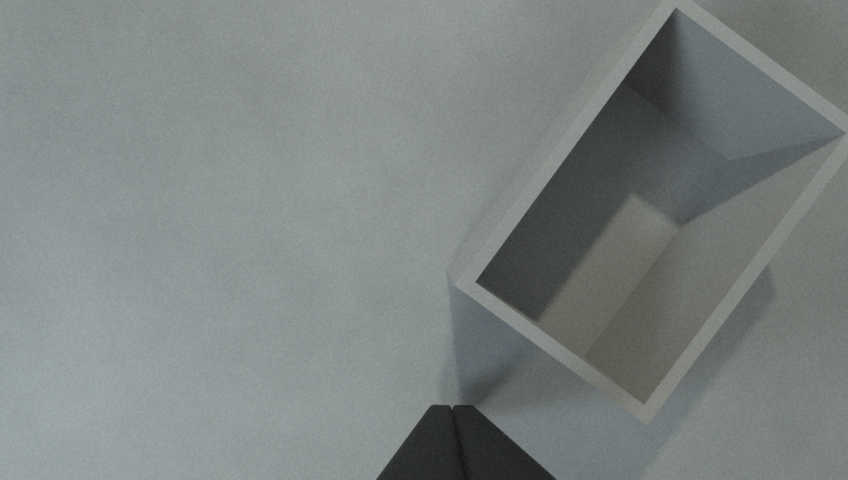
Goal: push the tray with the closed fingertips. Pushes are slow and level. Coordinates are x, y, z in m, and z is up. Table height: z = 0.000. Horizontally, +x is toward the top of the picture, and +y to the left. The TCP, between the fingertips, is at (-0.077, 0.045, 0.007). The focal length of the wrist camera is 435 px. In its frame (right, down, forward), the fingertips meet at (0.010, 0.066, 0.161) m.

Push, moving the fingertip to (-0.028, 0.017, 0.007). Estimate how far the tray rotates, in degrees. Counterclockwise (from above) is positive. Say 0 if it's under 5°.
0

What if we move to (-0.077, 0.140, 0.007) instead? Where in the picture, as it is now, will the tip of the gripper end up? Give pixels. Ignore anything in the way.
(194, 418)

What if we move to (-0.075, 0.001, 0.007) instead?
(572, 414)

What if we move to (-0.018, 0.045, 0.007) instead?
(451, 259)

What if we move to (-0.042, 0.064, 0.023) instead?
(396, 333)
